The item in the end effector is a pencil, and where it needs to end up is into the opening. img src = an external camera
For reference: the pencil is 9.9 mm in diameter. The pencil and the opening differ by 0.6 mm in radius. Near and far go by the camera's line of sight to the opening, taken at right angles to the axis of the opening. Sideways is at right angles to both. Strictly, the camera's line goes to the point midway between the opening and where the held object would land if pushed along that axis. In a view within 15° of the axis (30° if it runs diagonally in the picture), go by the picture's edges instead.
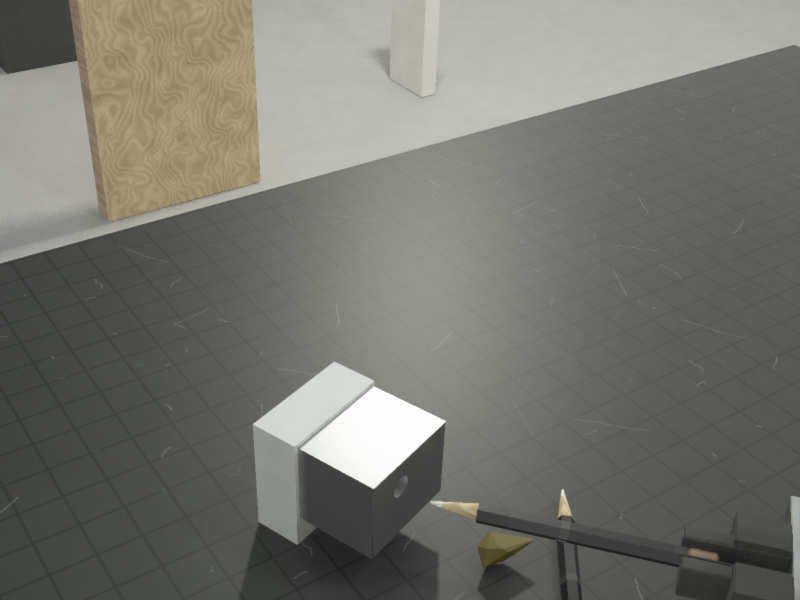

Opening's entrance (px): (400, 486)
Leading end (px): (430, 502)
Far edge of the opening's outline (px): (404, 488)
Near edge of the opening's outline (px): (396, 484)
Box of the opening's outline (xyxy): [394, 476, 407, 497]
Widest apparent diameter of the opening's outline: 24 px
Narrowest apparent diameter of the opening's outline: 9 px
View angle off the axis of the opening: 66°
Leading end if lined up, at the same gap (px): (427, 500)
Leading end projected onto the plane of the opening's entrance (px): (404, 488)
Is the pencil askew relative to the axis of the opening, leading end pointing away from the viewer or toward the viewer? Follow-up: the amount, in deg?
Toward, 13°
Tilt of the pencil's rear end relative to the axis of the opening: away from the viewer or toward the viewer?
Away
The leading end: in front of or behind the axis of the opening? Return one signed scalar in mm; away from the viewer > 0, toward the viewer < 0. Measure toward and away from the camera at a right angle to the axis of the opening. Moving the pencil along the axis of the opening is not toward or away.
+5
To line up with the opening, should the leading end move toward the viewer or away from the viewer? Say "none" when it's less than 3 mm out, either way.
Toward
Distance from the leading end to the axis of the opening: 5 mm
